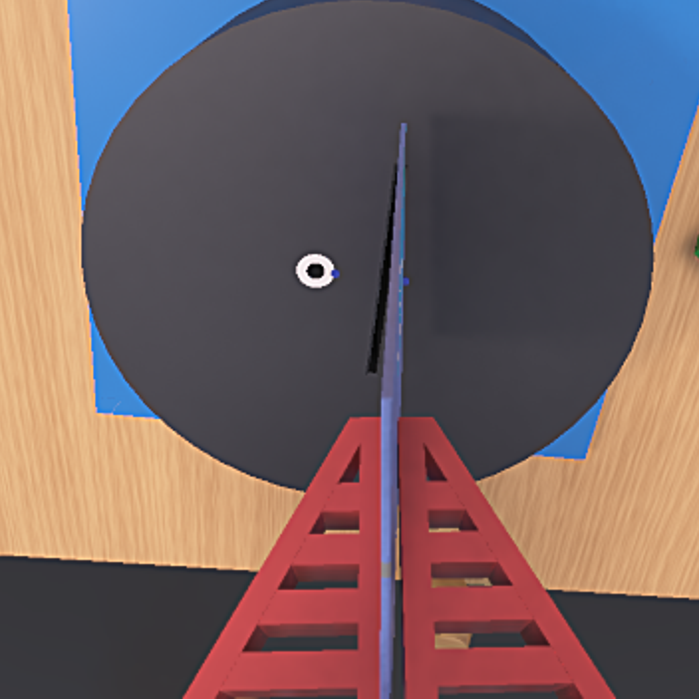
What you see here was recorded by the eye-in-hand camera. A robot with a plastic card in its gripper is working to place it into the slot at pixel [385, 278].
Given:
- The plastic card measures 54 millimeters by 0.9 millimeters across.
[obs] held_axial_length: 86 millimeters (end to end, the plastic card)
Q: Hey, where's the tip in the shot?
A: (401, 246)
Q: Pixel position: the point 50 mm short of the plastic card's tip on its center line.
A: (395, 395)
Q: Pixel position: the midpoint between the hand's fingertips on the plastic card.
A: (391, 429)
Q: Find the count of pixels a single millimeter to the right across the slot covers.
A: 4.3
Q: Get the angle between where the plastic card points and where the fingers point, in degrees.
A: 29°
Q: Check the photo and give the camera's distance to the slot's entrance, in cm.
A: 15.7 cm
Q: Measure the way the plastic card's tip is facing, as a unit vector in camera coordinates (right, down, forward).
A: [0.04, -0.37, 0.93]
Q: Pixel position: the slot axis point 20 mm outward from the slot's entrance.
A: (385, 328)
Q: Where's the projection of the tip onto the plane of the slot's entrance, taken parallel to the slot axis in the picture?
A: (401, 230)
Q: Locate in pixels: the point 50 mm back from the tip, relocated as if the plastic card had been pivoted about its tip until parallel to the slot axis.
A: (406, 408)
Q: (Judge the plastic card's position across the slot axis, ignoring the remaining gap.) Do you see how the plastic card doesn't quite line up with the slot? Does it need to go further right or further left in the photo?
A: It needs to go further left.
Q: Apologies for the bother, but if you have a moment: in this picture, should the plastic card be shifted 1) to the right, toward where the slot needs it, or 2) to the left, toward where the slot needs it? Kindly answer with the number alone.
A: 2
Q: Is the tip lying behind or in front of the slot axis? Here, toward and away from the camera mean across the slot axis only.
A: in front
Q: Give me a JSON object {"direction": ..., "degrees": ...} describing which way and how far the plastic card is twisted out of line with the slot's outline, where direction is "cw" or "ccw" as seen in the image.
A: {"direction": "ccw", "degrees": 7}
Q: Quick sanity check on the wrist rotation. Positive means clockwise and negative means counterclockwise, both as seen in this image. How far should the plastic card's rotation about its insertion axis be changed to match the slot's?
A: 7°
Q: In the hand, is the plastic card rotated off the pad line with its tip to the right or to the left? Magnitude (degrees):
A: right, 3°
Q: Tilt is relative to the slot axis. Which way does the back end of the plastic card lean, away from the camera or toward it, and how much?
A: Toward the camera, 3 degrees.
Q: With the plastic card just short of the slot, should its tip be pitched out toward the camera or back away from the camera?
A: Out toward the camera
